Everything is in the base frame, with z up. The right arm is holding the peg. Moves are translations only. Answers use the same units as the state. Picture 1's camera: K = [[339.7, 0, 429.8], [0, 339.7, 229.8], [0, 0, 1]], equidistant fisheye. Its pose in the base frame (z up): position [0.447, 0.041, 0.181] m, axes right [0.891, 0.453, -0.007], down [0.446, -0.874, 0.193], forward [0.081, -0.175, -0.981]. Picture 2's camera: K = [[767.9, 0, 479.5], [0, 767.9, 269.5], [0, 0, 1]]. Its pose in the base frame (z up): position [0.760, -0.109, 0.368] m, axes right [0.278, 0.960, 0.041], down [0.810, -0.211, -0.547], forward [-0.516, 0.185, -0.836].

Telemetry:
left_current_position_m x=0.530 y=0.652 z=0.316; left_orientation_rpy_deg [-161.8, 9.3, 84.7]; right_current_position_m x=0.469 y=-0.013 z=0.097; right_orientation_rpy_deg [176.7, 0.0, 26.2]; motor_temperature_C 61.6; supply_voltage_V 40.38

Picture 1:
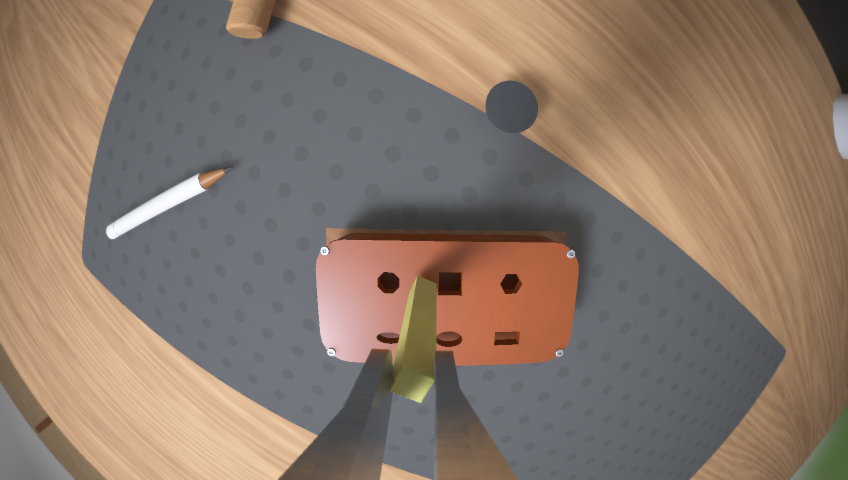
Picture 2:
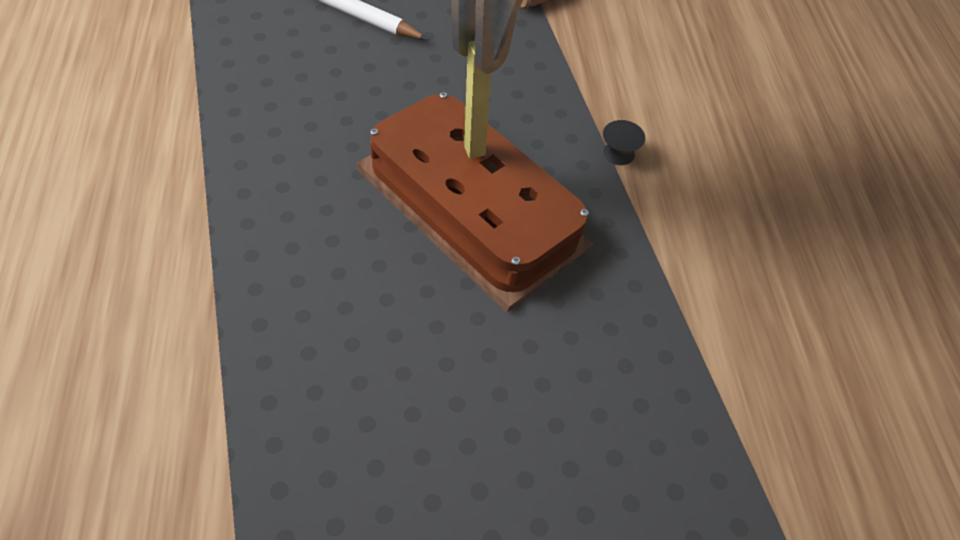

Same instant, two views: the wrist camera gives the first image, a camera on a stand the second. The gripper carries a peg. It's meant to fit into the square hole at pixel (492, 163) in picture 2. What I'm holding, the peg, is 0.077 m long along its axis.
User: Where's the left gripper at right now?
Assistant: x=0.530 y=0.652 z=0.316

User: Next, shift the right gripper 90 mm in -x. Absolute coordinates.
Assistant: x=0.379 y=-0.013 z=0.097

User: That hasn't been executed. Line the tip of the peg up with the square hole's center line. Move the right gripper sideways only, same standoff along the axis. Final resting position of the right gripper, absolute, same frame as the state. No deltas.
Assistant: x=0.480 y=-0.005 z=0.097
